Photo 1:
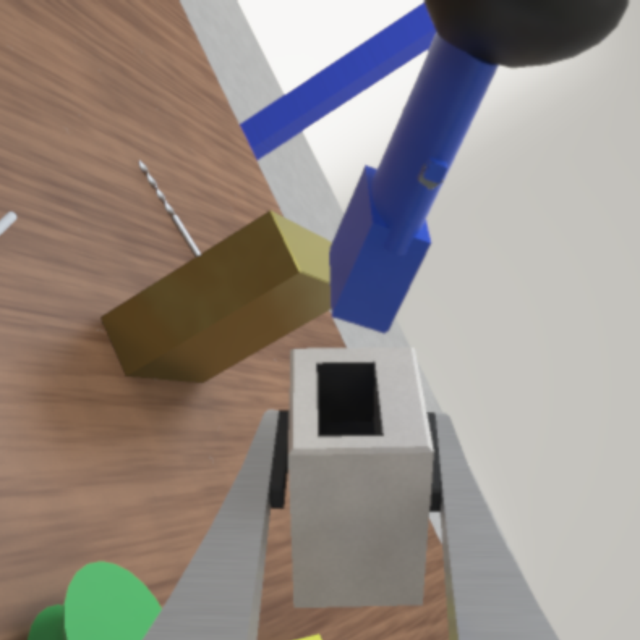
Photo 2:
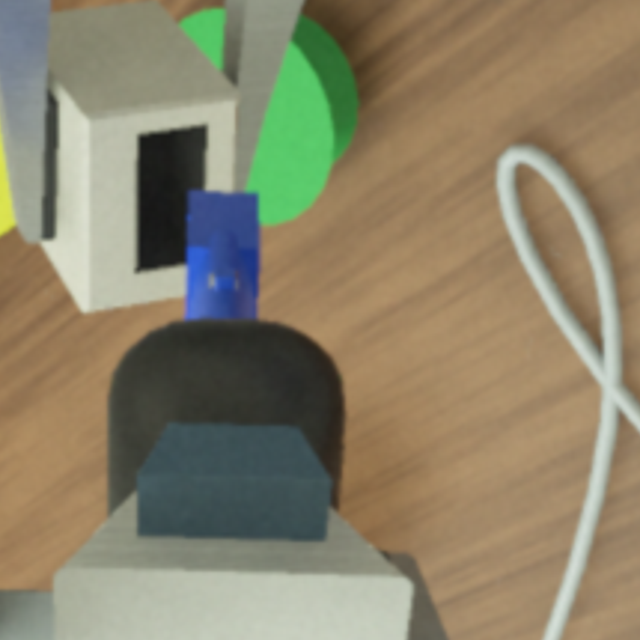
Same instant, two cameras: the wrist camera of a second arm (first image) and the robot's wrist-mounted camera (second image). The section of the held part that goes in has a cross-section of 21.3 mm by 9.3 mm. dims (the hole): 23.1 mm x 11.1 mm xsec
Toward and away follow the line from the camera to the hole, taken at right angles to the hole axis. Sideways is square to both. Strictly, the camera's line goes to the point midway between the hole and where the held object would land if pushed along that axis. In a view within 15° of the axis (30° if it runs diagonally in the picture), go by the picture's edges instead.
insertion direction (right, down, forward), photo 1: [0.00, 0.83, 0.56]
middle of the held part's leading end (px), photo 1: (355, 292)
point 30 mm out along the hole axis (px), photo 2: (246, 301)
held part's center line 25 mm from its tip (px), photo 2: (221, 353)
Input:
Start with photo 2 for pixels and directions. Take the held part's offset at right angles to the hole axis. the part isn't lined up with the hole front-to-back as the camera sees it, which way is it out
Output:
forward, toward the camera
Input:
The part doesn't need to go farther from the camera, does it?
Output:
Yes, it does.
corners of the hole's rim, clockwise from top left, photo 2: (136, 133), (208, 123), (203, 262), (134, 274)
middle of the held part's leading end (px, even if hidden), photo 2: (220, 258)
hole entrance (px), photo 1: (348, 397)
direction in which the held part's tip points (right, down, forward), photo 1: [-0.36, 0.76, 0.53]
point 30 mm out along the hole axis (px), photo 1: (349, 243)
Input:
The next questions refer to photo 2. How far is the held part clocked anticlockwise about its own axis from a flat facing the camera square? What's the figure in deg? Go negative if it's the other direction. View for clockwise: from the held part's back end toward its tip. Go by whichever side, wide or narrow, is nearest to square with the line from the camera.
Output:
-2
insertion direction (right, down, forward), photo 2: [-0.33, -0.59, 0.74]
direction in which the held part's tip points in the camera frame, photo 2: [0.04, -0.60, 0.80]
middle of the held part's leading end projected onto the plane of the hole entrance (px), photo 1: (354, 405)
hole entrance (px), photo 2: (170, 200)
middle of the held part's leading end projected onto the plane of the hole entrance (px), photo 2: (165, 184)
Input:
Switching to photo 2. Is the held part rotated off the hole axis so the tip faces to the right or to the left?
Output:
right
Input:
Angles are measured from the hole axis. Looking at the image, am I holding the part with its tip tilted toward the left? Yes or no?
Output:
No
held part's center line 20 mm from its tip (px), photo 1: (404, 184)
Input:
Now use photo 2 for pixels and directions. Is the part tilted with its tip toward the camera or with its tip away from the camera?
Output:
It's tilted 13° with its tip away from the camera.
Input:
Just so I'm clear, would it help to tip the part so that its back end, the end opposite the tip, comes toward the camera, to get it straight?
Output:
No
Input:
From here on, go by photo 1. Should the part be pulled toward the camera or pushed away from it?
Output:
pushed
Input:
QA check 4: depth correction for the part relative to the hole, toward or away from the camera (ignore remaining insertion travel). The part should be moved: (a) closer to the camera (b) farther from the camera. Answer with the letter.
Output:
b
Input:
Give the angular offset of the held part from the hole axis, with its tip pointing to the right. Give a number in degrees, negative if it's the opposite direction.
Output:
-21
